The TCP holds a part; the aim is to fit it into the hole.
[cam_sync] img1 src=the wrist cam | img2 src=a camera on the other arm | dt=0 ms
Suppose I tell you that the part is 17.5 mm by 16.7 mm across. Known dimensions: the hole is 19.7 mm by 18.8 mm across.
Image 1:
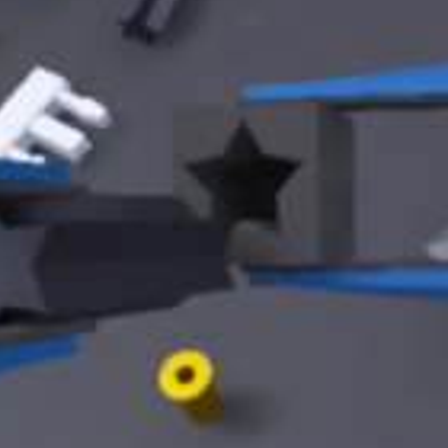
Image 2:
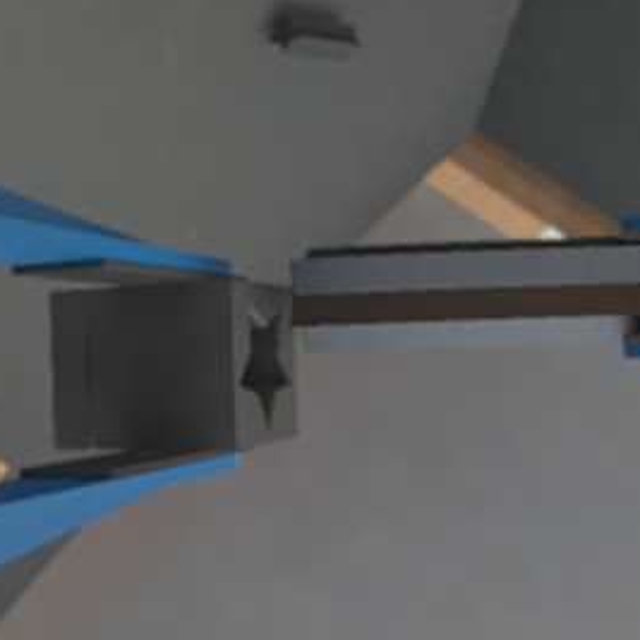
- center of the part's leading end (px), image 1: (195, 252)
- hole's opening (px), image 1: (243, 185)
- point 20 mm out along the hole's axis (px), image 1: (209, 182)
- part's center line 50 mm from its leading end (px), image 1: (48, 262)
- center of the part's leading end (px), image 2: (301, 298)
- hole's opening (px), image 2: (266, 362)
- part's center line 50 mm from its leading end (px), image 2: (601, 287)
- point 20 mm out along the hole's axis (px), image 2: (382, 358)
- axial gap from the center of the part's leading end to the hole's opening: 3.5 mm
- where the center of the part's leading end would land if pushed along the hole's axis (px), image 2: (282, 299)
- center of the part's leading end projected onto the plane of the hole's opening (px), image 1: (201, 252)

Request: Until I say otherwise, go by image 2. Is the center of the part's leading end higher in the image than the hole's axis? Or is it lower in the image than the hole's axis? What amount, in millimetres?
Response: higher, 10.2 mm

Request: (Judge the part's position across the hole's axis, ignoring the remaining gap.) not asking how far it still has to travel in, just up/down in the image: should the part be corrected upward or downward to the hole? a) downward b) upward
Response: a

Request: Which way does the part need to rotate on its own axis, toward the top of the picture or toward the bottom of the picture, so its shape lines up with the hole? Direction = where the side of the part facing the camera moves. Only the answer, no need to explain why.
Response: up

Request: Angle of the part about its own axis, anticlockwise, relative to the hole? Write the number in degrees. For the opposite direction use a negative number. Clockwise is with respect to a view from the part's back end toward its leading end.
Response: 15

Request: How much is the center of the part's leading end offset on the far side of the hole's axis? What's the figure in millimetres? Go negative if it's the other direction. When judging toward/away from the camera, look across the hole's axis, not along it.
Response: 7.6

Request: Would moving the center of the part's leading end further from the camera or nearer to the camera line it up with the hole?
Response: nearer

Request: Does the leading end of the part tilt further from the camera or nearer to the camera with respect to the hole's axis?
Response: nearer

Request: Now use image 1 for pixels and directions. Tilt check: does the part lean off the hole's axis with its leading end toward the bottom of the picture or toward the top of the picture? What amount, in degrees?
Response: 0°

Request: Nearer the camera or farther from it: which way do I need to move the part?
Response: Nearer the camera.
